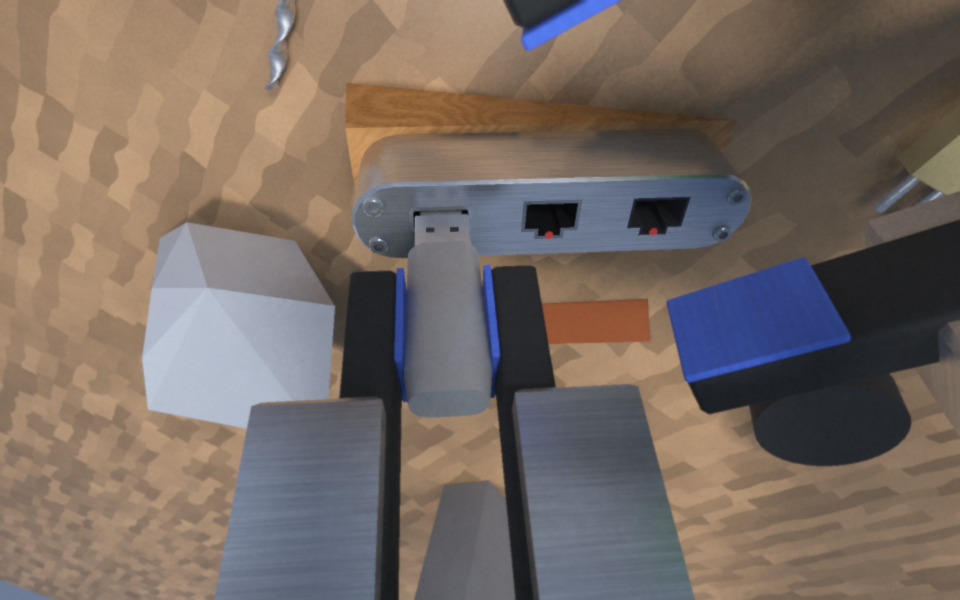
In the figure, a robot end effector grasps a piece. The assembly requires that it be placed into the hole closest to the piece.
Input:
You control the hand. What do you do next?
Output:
It's lined up and straight, so push it straight in.
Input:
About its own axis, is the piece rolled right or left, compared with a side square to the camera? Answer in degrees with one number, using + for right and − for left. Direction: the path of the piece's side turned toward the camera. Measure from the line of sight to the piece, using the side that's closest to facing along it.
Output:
0.0
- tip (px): [442, 222]
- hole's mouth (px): [441, 219]
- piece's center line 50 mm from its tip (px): [449, 402]
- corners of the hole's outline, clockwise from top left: [412, 210], [468, 209], [468, 227], [414, 229]
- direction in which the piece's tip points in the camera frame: [-0.07, -0.69, 0.72]
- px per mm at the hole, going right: 4.3
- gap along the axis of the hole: 2 mm
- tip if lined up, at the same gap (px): [441, 223]
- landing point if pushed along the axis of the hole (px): [441, 218]
